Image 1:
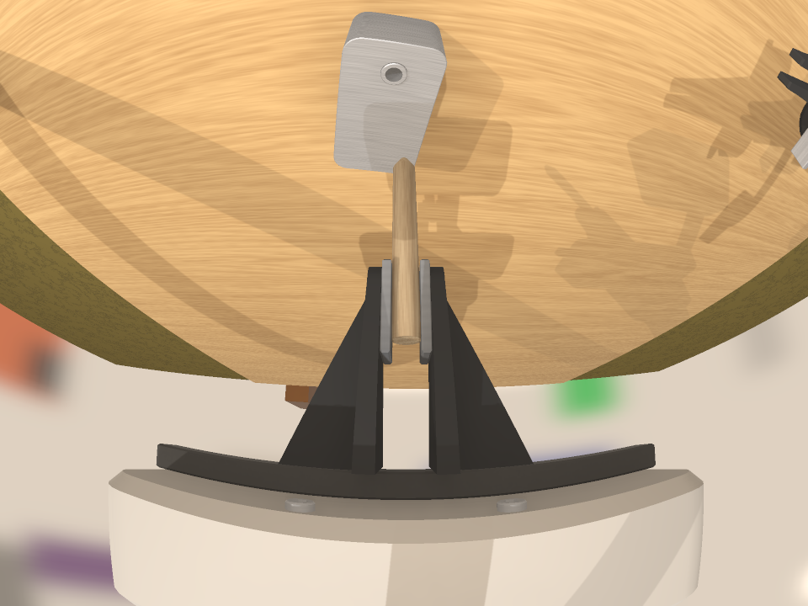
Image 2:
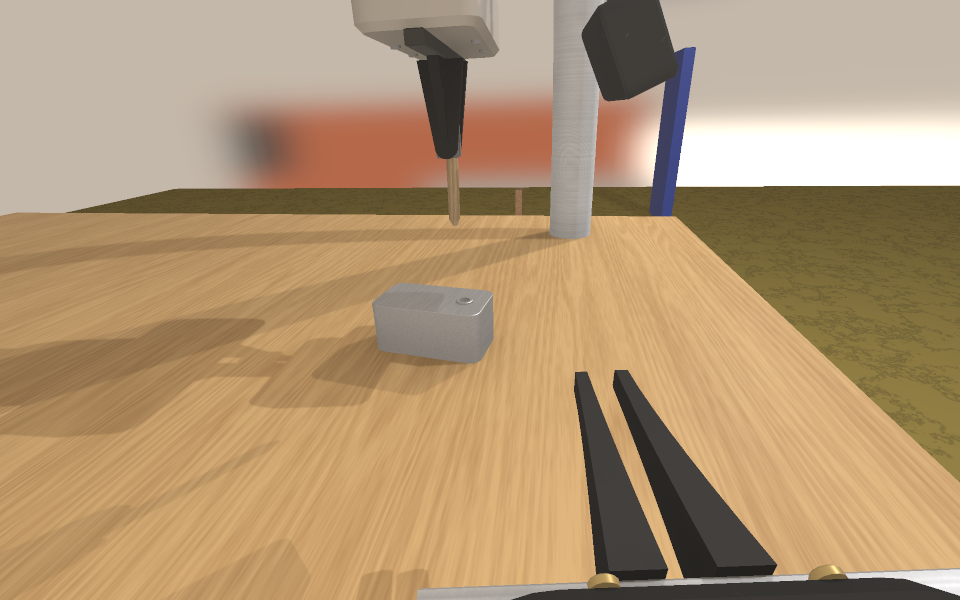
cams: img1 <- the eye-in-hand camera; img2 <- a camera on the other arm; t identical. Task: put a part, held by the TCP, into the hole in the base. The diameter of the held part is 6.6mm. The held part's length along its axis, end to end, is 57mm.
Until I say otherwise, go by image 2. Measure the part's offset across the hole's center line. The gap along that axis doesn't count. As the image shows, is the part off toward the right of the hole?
No
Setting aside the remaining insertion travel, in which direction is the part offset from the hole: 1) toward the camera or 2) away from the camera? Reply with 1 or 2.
1
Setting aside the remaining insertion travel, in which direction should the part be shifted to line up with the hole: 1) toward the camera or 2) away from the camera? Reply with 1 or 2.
2
